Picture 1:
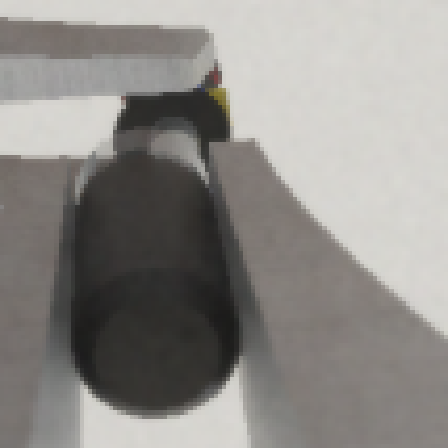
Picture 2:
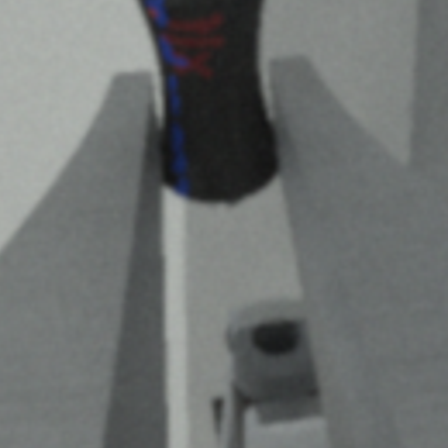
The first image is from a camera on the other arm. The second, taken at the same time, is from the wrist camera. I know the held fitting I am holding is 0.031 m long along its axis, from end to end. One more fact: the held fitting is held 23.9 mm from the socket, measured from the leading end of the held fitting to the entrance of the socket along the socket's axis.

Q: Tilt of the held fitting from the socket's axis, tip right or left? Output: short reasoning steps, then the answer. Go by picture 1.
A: Tip at (173, 154)
20 mm back along its center line: (170, 103)
If it were straight, that would be at (165, 103)
The difference has a component of 4.4 px right
At about 7.6 px/mm, that's 4.4 / 7.6 = 0.6 mm
Its back end leans asin(0.6 / 20) = 2° that way, so its tip points left
Answer: Left
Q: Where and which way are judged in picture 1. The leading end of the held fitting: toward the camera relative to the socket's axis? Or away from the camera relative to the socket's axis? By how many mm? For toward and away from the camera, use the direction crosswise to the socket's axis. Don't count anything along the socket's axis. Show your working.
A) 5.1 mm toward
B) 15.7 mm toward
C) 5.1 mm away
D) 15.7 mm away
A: Picture 1: tip at (173, 154), socket at (142, 191)
Picture 2: tip at (222, 191), socket at (276, 335)
Let g be the gap along the axis, d the offset away from picture 1's camera, and s the offset to the right in picture 1
s ≈ 3.8 mm
In picture 1 it looks 4.1 mm out along the axis: 0.36 g - 0.93 d + 0.04 s = 4.1
In picture 2 it looks 17.4 mm out along the axis: 0.61 g - 0.06 d + 0.79 s = 17.4
Solving: g = 24.1 mm, d = 5.1 mm
Answer: C
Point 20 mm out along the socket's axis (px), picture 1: (137, 128)
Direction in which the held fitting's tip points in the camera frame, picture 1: [0.02, 0.35, -0.94]
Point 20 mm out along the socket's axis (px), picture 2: (270, 233)
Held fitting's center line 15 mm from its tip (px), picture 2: (212, 92)
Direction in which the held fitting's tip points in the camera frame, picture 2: [0.07, 0.79, 0.60]
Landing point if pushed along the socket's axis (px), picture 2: (235, 317)
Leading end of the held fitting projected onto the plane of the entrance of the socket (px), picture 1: (186, 232)
